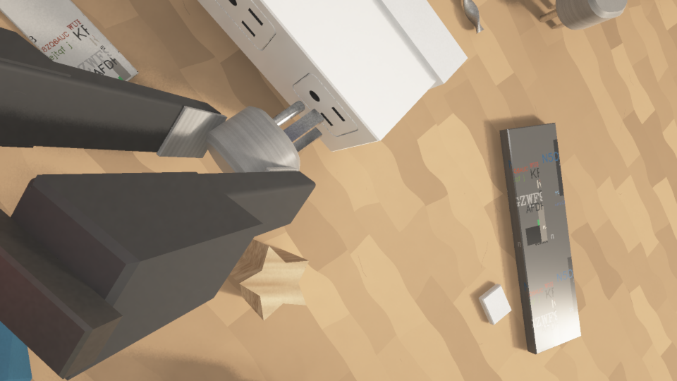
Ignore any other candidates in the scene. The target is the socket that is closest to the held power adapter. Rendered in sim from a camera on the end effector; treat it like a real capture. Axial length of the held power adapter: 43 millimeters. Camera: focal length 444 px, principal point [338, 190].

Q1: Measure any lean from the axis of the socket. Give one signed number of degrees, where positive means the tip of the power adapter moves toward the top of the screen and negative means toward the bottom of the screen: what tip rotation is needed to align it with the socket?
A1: 8
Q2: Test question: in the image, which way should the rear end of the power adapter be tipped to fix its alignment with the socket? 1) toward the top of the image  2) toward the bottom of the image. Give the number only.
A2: 2
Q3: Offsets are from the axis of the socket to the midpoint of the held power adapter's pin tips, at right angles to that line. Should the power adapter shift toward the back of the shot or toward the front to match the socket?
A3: Toward the front
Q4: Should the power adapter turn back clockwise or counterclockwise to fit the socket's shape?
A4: clockwise
